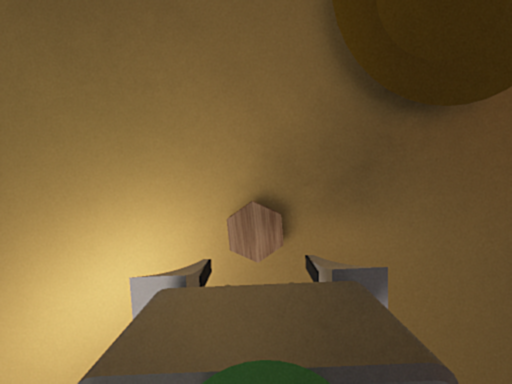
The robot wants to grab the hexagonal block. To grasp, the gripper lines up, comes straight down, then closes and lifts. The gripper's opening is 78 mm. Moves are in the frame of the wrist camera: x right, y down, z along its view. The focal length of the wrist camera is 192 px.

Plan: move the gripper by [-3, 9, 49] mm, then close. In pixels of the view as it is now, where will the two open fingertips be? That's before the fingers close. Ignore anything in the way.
[219, 256] and [290, 253]

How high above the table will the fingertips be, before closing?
9 mm

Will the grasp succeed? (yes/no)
no
